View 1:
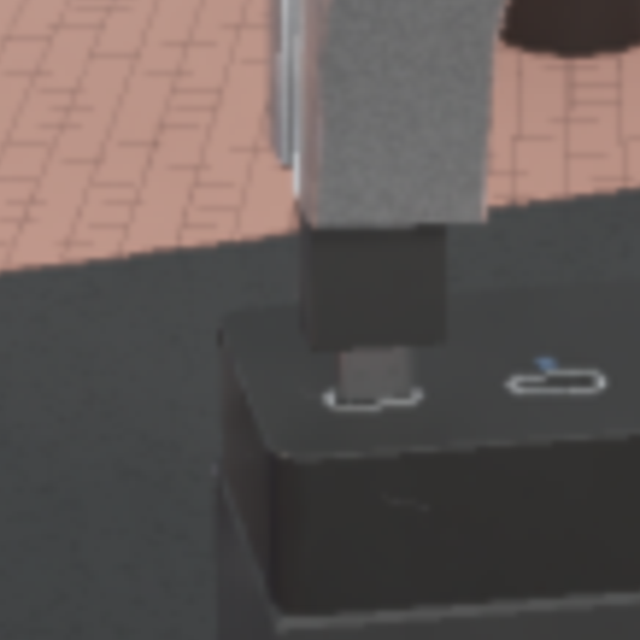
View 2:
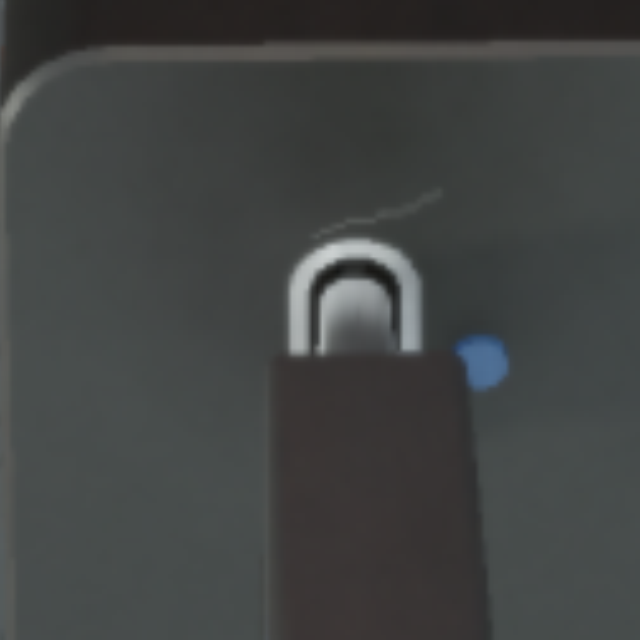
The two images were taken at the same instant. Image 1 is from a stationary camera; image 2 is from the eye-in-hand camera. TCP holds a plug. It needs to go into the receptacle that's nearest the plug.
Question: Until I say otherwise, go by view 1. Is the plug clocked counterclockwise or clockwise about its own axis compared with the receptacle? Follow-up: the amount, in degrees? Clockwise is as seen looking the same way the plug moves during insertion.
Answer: 0°
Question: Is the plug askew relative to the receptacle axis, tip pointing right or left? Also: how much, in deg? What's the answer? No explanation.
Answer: 0°
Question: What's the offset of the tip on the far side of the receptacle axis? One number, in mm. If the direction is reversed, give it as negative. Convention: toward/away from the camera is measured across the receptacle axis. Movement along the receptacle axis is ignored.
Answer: 0
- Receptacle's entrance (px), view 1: (372, 397)
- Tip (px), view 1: (374, 395)
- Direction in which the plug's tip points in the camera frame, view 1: [0.06, 0.96, 0.26]
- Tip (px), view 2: (353, 367)
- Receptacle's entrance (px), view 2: (353, 359)
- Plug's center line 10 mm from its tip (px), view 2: (366, 590)
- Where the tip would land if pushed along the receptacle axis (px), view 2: (353, 363)
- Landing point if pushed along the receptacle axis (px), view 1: (374, 397)
